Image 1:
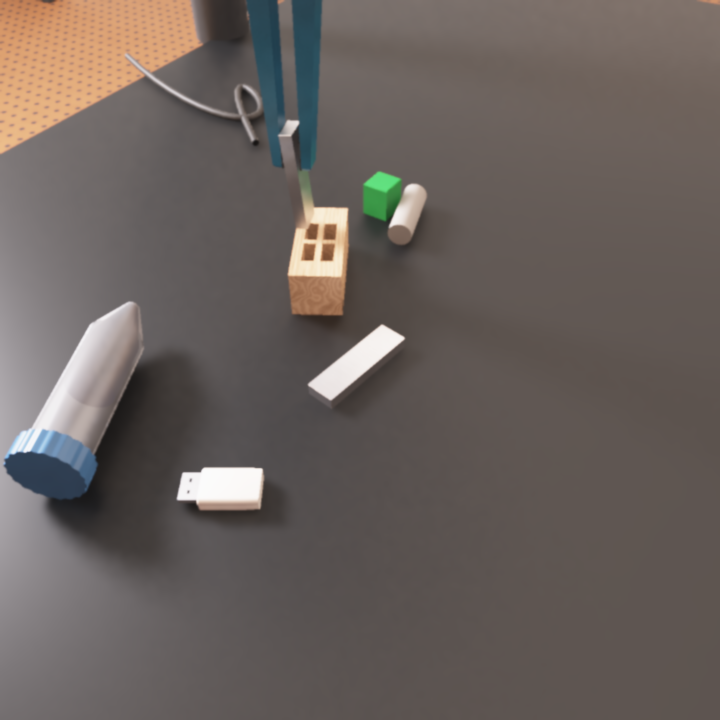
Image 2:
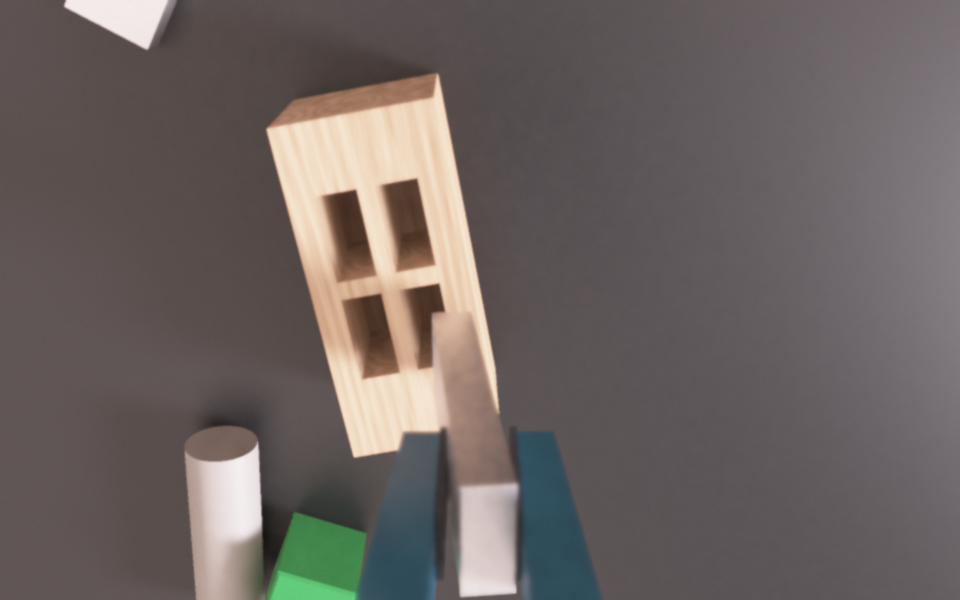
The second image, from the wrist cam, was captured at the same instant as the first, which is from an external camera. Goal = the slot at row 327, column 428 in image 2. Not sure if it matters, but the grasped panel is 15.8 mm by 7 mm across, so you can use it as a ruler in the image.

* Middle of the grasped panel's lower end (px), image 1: (305, 221)
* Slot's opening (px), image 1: (311, 231)
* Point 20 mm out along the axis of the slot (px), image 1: (309, 201)
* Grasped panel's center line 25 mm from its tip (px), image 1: (298, 183)
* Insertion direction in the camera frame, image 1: [0.01, 0.70, 0.72]
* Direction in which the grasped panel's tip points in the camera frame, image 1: [0.09, 0.70, 0.71]
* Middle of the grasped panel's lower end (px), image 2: (452, 352)
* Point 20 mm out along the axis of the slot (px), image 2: (424, 375)
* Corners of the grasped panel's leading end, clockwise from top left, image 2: (431, 312), (471, 310), (471, 391), (433, 393)
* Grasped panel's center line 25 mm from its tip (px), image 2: (464, 417)
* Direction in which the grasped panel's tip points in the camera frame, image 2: [-0.10, -0.36, 0.93]
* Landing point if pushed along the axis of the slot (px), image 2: (452, 342)
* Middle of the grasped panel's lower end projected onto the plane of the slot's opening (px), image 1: (306, 227)
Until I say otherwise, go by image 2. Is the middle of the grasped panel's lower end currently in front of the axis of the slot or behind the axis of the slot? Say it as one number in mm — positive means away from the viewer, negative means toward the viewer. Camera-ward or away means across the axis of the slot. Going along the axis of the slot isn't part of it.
3
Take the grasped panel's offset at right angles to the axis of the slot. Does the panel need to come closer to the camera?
Yes.
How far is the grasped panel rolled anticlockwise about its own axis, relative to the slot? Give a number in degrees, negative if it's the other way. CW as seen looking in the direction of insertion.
-10
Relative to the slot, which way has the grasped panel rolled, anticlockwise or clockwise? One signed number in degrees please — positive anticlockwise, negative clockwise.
-10
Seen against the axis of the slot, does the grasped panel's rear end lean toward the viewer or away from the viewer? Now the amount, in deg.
1° toward
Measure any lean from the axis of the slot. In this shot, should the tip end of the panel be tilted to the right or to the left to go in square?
It should be tilted to the right.
